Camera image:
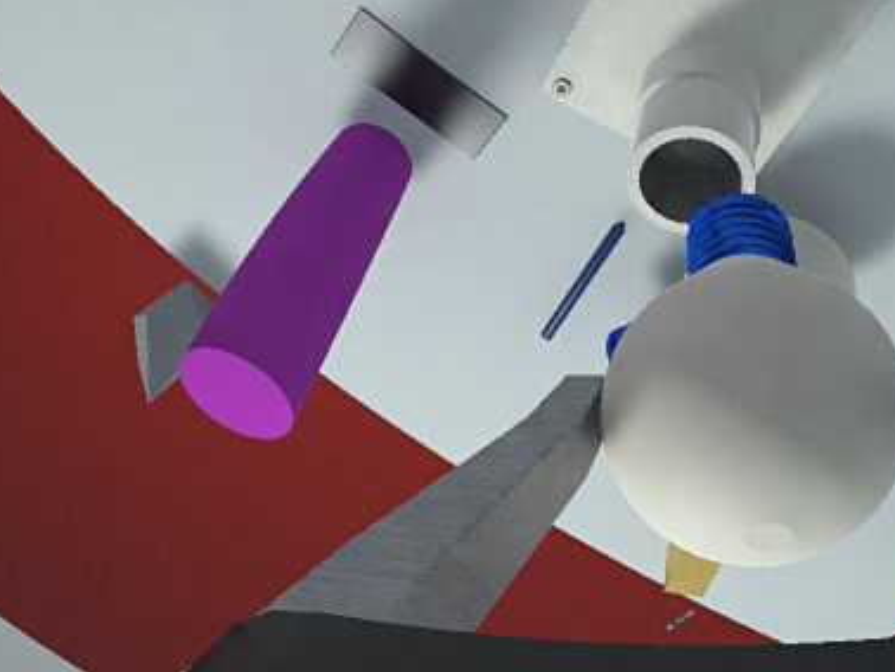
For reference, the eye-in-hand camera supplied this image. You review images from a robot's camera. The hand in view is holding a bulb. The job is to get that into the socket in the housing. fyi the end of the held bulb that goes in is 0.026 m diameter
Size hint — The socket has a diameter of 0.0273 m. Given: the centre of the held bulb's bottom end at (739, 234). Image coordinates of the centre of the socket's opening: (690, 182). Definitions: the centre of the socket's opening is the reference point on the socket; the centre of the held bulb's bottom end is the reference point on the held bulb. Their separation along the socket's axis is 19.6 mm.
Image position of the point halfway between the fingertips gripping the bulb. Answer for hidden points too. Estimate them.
(755, 402)
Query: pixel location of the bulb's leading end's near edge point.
(741, 193)
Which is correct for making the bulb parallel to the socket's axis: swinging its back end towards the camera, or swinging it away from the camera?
Away
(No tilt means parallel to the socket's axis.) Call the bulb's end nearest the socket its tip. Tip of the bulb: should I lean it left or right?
Right.
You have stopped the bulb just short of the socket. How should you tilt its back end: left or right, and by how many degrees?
Left, 2.8°
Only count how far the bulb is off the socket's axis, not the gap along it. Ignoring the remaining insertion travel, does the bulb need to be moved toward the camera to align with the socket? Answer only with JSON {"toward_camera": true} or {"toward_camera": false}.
{"toward_camera": true}
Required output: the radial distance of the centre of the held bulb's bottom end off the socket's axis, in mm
13 mm
